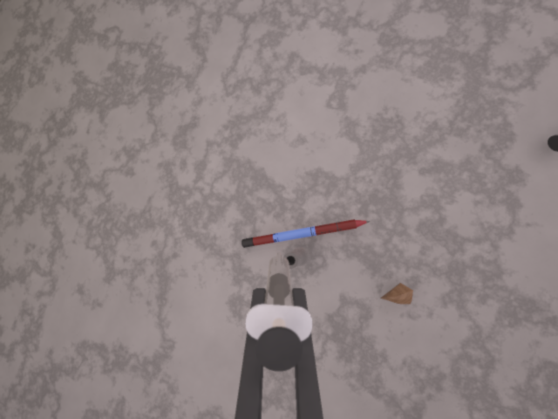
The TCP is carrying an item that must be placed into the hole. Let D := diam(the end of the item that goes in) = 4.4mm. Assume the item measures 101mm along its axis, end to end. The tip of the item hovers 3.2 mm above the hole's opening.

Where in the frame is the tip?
(279, 254)

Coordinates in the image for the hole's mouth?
(290, 260)

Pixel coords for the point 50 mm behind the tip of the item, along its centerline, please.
(279, 284)

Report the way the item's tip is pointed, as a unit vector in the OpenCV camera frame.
[0.00, -0.15, 0.99]

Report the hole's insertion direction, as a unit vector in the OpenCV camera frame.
[0.22, 0.13, 0.97]

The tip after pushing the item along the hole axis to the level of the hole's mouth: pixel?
(279, 254)

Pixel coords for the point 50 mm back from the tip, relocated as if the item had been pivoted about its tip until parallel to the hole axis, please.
(259, 258)

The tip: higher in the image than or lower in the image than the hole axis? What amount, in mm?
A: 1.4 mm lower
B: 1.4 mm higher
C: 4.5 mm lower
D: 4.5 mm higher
D

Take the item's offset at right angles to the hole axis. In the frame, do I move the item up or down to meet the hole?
down

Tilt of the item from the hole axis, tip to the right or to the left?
left

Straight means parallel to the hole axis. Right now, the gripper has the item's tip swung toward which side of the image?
Left

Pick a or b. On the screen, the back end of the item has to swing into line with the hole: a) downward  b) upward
b

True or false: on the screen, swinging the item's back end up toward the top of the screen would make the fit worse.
False

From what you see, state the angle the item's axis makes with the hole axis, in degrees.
20 degrees
